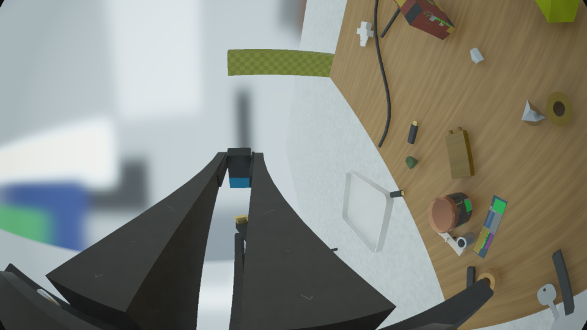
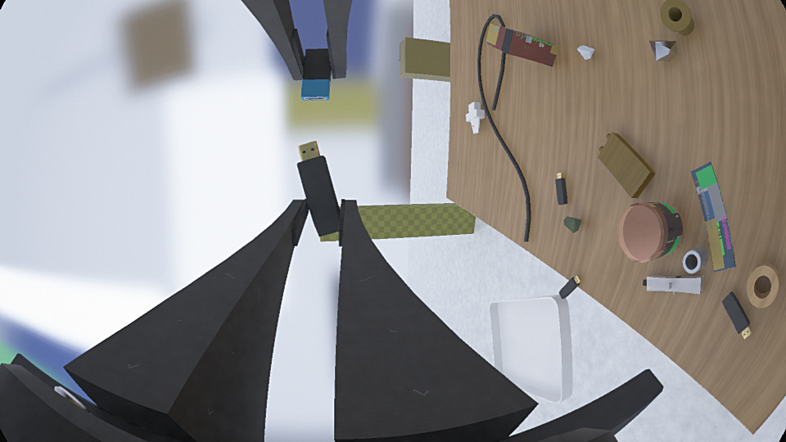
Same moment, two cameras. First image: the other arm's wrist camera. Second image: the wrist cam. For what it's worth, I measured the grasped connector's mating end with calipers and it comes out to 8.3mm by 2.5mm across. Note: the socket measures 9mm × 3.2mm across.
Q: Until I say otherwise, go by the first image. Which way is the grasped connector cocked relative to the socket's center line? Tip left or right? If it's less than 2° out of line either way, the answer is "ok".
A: Left
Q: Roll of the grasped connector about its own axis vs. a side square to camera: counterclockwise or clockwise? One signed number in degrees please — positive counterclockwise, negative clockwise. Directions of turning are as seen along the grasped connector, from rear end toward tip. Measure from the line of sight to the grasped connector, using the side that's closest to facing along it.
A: 25.0
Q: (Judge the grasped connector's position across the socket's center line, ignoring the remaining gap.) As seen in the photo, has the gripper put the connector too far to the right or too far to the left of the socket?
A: It has put it too far to the left.
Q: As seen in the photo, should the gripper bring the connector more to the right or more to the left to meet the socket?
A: It should bring it more to the right.
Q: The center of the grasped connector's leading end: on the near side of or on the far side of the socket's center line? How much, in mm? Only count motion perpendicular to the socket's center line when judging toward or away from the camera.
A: Near side, 7.7 mm
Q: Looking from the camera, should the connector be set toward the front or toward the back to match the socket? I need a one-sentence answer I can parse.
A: It should be set toward the back.
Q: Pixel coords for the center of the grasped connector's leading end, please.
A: (240, 216)
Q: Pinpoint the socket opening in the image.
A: (240, 184)
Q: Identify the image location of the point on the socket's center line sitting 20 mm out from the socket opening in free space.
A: (242, 205)
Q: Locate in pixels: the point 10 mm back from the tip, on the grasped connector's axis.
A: (245, 224)
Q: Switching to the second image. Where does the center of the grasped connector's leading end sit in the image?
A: (306, 143)
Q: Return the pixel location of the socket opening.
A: (315, 98)
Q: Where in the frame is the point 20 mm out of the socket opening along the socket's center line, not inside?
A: (312, 142)
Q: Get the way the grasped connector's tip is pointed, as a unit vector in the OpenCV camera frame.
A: [-0.25, -0.95, -0.17]
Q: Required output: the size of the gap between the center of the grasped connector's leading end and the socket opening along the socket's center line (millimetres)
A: 21.4 mm
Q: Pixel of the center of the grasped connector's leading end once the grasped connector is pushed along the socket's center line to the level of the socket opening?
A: (309, 93)
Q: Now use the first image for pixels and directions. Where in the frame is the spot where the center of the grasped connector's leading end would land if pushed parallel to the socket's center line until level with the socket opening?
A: (237, 194)
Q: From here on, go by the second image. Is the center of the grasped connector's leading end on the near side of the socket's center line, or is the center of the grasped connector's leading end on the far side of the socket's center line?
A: Near side
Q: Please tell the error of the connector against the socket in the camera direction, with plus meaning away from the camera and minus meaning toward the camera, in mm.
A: -7.5 mm
